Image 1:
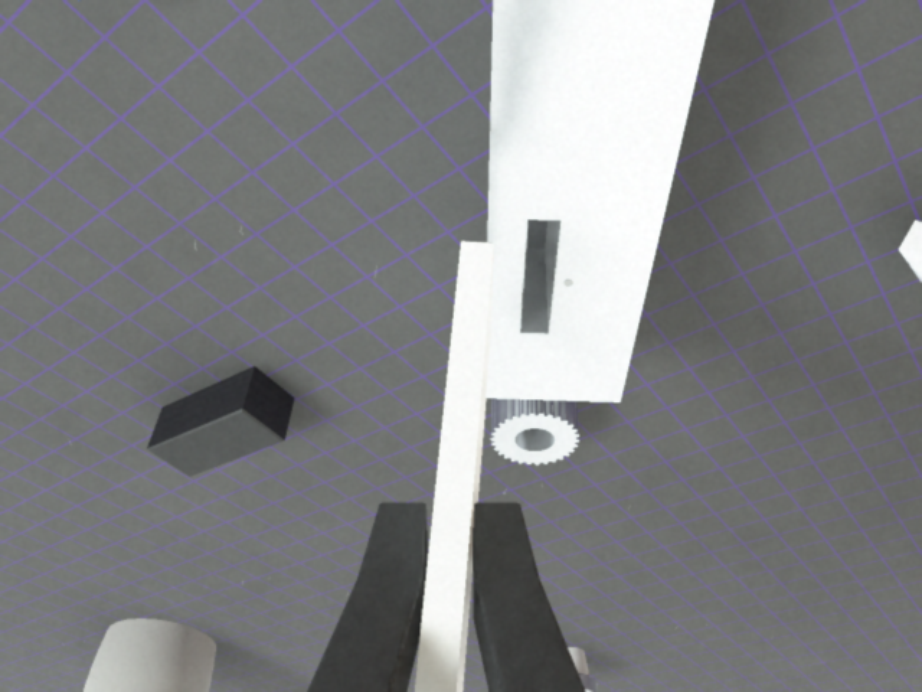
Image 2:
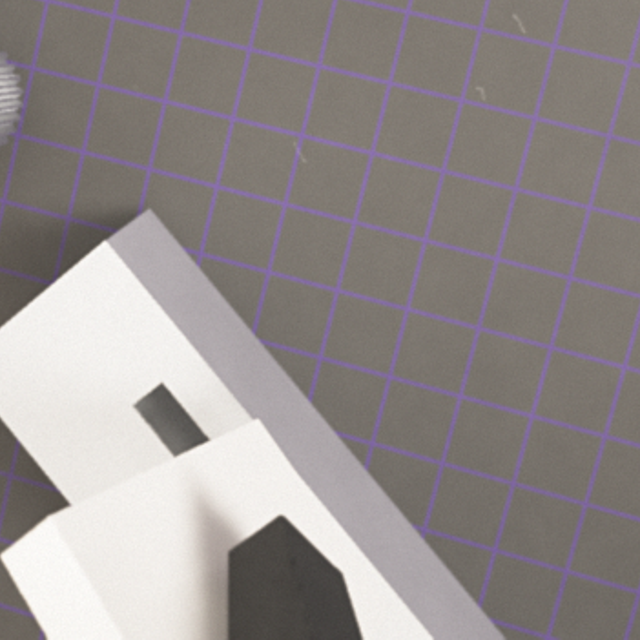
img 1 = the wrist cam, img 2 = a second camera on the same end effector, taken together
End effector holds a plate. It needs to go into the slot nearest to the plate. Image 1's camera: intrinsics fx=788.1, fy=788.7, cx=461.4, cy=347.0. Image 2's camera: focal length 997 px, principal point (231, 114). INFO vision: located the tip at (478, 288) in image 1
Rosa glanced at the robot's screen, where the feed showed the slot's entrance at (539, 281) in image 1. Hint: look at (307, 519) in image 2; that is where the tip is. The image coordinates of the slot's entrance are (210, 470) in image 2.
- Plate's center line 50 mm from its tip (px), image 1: (454, 546)
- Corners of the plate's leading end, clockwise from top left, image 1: (461, 240), (493, 242), (491, 328), (465, 326)
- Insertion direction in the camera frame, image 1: [0.04, -0.74, 0.67]
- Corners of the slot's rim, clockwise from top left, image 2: (133, 405), (161, 382), (288, 536), (258, 559)
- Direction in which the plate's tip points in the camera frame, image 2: [0.27, 0.18, 0.95]
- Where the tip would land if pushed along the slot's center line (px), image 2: (312, 478)
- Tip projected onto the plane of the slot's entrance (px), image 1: (480, 239)
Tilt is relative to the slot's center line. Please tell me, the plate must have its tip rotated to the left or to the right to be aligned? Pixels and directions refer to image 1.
To the left.
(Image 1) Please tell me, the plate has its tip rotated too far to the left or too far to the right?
Too far to the right.
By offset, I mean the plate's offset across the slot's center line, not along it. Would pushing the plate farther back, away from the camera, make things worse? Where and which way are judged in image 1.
No
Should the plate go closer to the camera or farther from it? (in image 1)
Farther
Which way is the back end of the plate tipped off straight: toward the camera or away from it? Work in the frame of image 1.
The back end is tipped away from the camera.
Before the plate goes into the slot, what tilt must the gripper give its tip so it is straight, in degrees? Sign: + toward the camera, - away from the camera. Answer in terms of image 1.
-15.7°
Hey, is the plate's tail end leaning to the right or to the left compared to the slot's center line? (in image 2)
Left
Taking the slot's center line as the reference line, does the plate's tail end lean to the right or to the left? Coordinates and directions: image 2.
Left
